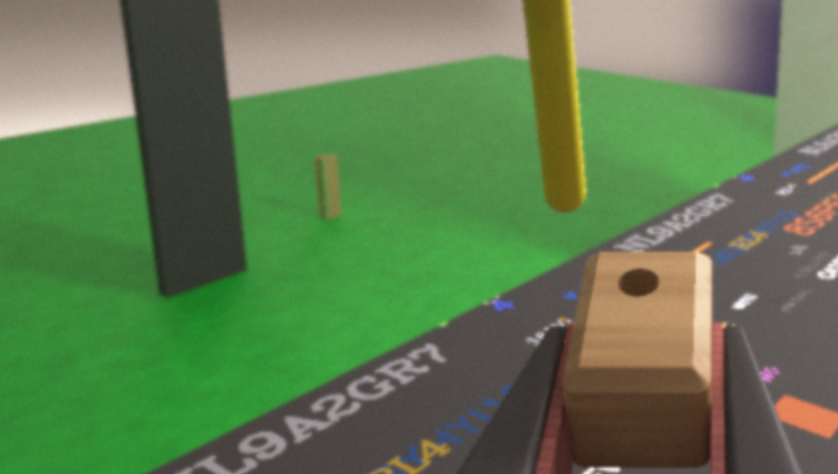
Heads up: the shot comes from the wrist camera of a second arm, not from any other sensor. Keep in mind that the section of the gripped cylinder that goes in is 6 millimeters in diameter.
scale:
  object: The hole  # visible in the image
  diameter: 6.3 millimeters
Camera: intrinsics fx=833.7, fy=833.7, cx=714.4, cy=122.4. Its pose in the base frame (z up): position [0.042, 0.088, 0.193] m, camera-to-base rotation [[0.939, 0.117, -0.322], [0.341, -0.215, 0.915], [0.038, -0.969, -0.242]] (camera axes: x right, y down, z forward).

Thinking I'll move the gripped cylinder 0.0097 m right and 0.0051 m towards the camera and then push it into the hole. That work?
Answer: Yes. It's already straight, so go ahead.

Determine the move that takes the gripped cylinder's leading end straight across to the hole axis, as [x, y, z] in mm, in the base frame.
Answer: [11.0, 0.5, -0.6]

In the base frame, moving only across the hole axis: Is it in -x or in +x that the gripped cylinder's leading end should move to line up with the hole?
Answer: +x

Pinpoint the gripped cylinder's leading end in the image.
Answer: (566, 208)

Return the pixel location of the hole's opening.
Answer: (638, 282)

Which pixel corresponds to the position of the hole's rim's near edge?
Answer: (640, 296)

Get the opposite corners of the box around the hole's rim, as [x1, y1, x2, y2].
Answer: [617, 268, 659, 296]

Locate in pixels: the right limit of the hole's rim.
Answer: (659, 279)

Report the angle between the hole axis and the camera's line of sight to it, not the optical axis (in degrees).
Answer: 48

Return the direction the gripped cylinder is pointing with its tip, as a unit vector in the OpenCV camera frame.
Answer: [-0.01, 0.87, 0.50]

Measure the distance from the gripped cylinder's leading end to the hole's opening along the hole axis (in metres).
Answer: 0.0114

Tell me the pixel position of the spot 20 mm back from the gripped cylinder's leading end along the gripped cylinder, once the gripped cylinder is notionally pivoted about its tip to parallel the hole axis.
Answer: (552, 91)

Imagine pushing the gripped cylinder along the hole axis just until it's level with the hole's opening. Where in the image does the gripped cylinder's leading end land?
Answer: (573, 267)
